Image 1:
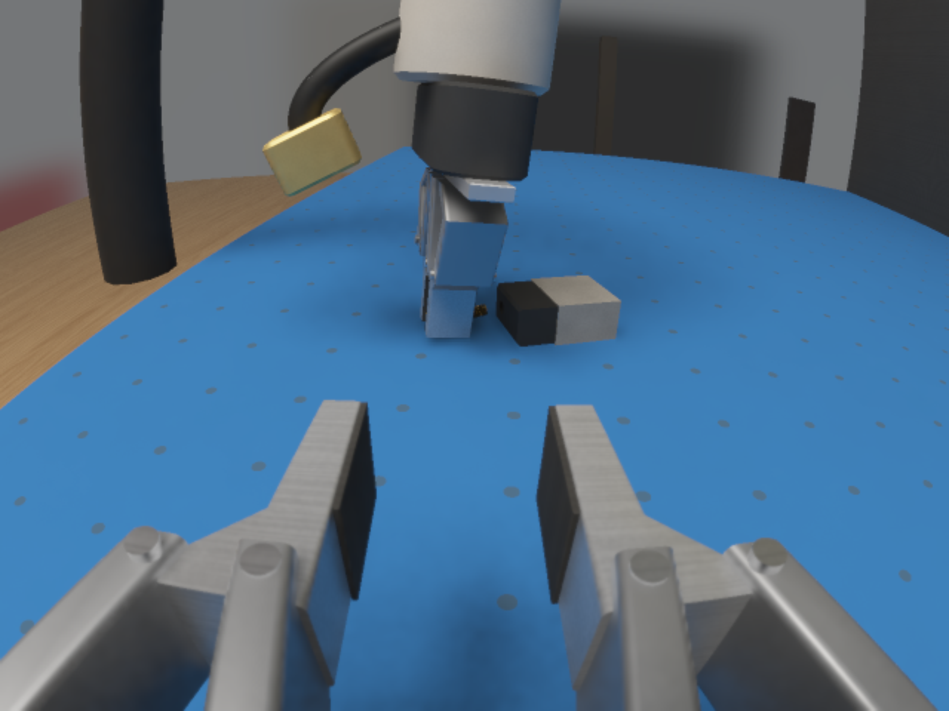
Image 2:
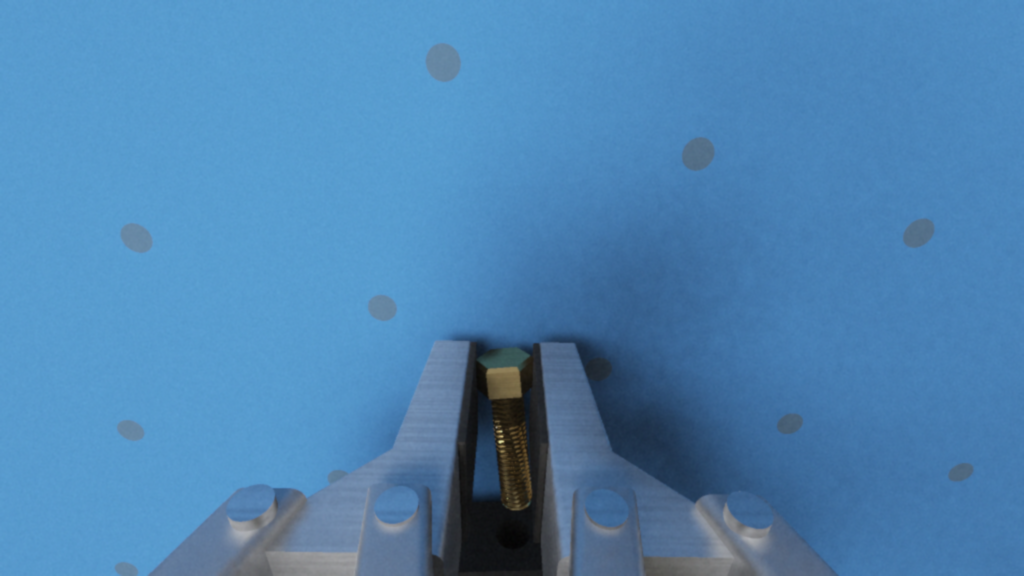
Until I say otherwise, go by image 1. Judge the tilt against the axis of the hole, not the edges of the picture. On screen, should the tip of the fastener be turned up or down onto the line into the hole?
down

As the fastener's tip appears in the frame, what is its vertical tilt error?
Tip tilted up

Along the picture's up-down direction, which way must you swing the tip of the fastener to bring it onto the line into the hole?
Downward

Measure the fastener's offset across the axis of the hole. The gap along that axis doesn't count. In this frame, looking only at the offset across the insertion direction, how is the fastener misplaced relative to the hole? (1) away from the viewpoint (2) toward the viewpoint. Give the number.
1
